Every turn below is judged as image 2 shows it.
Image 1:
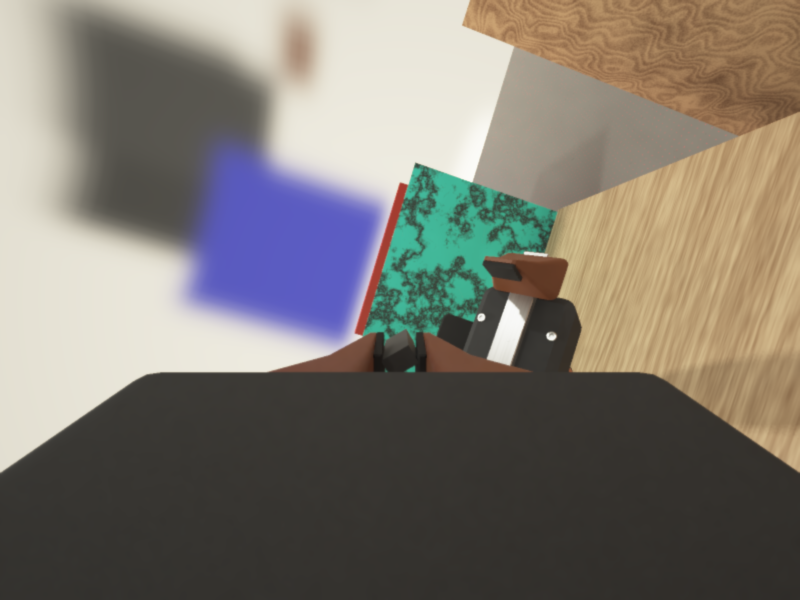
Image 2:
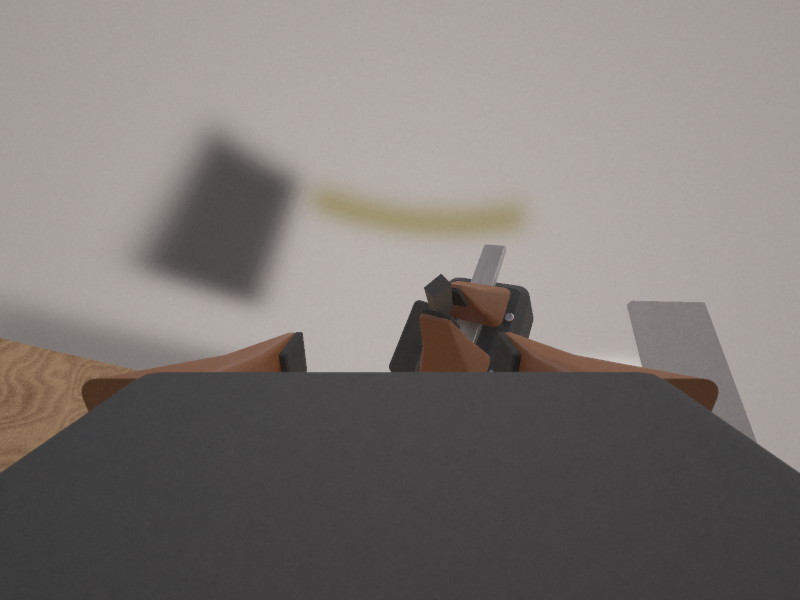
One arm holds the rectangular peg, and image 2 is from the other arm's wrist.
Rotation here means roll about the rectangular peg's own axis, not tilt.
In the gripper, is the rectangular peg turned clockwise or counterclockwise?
clockwise
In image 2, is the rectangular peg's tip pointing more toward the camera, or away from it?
toward
